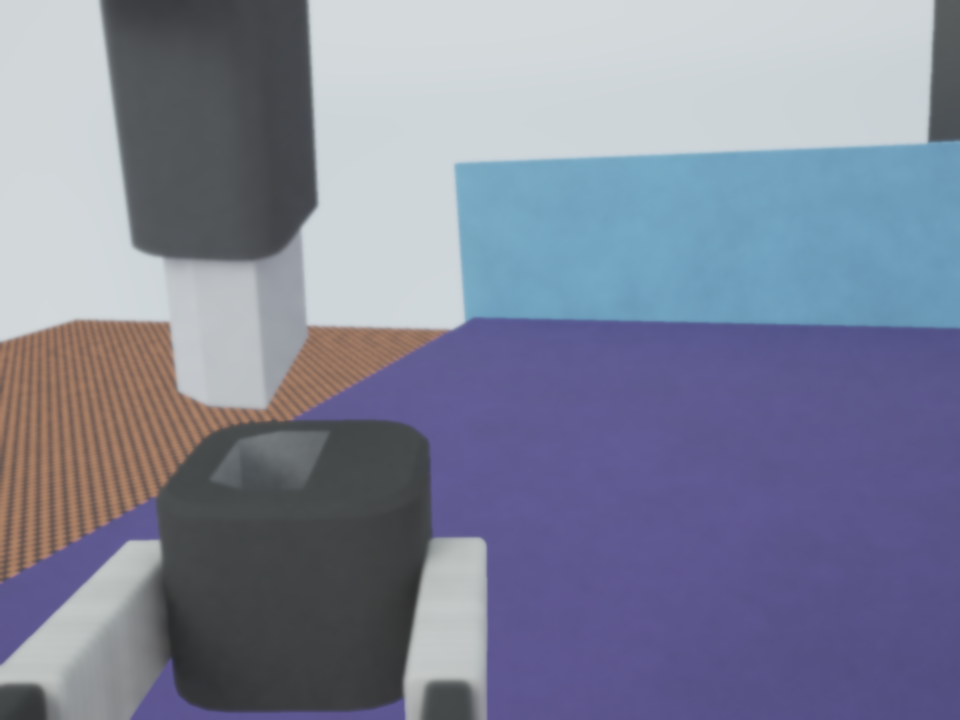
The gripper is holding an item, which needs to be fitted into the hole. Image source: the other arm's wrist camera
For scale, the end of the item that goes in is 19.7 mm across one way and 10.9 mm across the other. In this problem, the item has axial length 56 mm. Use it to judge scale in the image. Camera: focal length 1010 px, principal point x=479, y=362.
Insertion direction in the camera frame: [0.01, 0.97, 0.26]
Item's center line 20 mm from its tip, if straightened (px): x=230, y=201
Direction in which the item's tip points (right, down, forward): [-0.02, 0.90, 0.43]

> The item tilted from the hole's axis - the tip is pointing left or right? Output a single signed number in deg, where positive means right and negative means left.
0

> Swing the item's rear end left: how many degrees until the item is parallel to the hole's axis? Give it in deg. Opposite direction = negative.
0
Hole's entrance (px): x=271, y=458
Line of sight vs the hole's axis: 70 degrees

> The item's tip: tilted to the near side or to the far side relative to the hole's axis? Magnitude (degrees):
11 degrees to the far side

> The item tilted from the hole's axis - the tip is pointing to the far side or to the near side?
Far side

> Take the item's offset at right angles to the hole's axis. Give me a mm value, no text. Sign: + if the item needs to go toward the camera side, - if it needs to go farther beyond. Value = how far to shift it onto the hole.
0.7
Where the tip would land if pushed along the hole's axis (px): x=250, y=458
